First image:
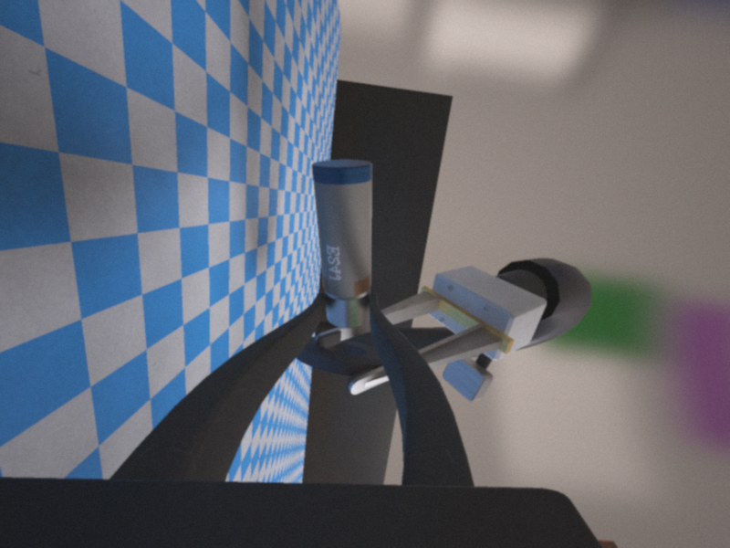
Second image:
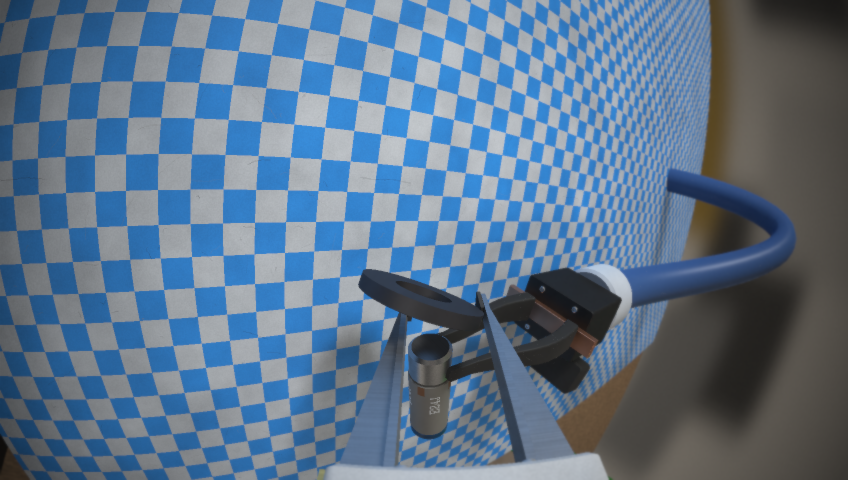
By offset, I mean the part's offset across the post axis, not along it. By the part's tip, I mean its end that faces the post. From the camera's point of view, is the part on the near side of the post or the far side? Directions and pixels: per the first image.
The far side.
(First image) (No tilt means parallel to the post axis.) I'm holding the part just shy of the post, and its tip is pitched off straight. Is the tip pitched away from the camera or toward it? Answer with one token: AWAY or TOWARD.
AWAY
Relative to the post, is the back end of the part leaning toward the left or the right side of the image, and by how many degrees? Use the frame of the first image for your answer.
Toward the left side, 14 degrees
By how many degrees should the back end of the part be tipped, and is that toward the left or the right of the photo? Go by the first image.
14°, toward the right.
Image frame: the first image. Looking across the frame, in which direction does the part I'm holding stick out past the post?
To the left.
